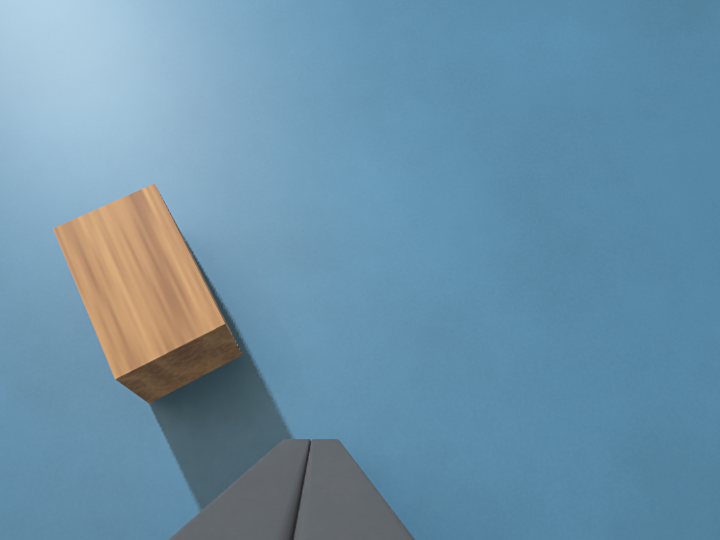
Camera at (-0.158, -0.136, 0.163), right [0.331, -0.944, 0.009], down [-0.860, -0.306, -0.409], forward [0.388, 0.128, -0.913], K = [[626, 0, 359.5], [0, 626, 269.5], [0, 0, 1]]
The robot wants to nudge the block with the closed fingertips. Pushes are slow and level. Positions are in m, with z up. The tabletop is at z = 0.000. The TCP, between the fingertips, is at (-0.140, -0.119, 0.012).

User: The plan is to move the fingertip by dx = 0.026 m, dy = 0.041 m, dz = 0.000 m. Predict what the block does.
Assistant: It slides, and turns counterclockwise by about 10° (seen from above).
